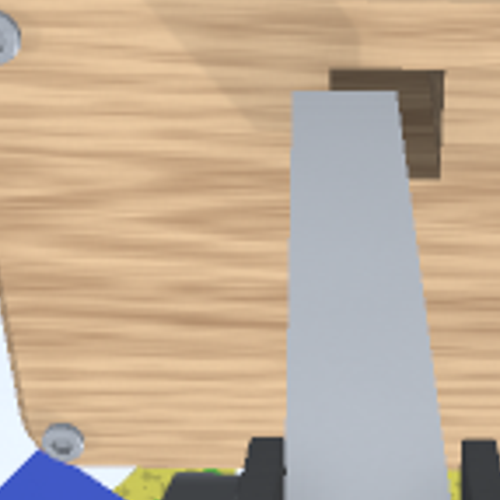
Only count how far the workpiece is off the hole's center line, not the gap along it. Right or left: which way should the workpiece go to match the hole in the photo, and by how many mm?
Right, 4.5 mm
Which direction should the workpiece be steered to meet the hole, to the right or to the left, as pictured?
It should be steered to the right.
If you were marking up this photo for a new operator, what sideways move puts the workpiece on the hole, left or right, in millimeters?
Right, 4.5 mm
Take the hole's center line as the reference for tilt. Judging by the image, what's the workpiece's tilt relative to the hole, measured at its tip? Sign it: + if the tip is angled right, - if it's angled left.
-2°
